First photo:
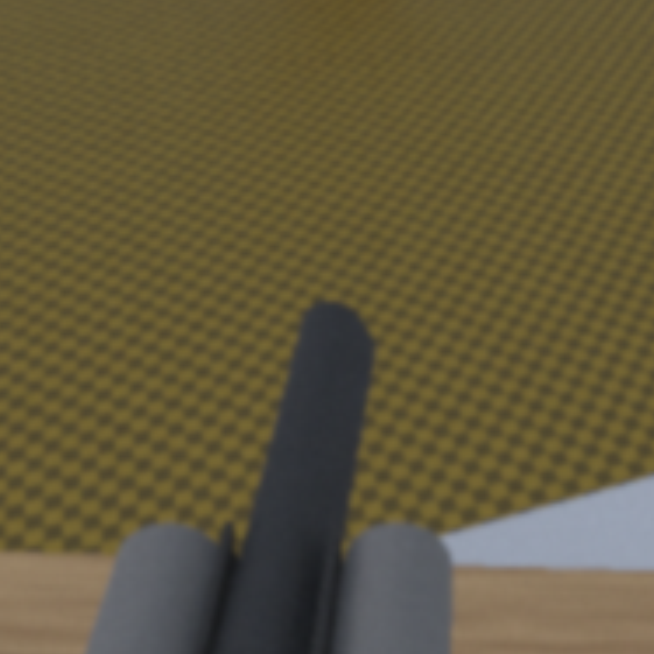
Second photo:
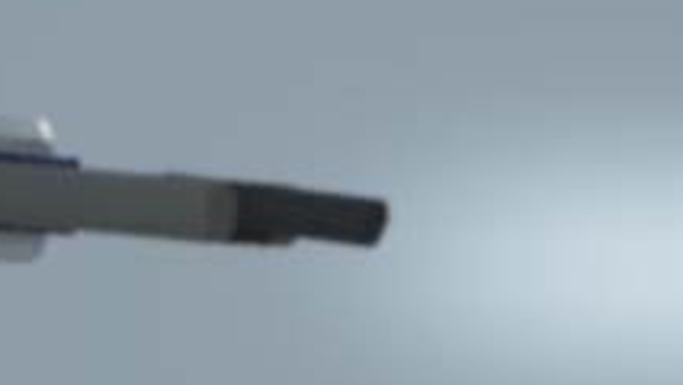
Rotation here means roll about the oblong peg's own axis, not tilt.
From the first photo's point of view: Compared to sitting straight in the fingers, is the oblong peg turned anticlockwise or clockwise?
anticlockwise

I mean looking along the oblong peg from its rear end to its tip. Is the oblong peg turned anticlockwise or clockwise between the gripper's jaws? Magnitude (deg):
29° anticlockwise

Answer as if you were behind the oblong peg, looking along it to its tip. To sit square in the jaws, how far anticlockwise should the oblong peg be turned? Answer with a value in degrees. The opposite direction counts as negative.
-29
